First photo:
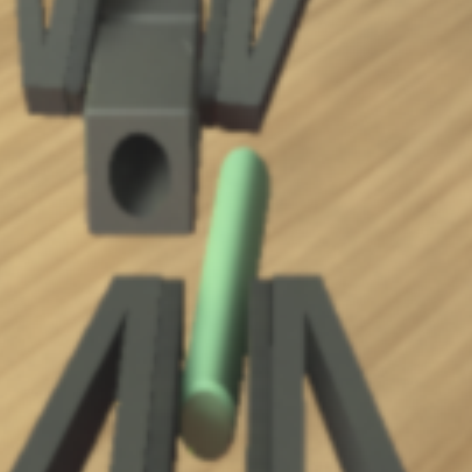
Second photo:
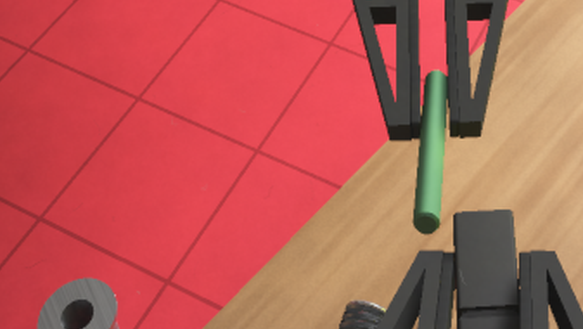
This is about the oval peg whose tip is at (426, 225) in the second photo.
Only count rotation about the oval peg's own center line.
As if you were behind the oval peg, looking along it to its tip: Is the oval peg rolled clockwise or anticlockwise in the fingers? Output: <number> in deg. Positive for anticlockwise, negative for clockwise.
0
